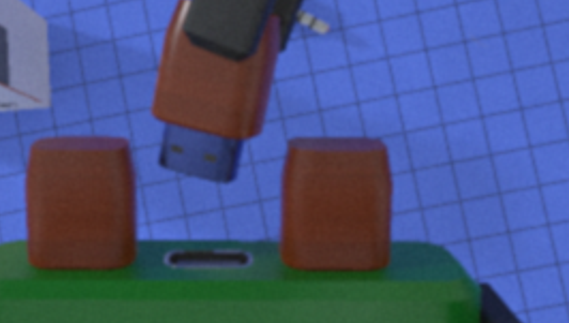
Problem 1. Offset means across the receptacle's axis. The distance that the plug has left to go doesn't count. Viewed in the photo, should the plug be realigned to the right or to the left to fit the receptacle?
Right
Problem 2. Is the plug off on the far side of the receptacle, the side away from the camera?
Yes
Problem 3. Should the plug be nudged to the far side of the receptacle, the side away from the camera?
No
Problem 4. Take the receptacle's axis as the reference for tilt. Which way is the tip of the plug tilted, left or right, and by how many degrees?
Left, 11 degrees
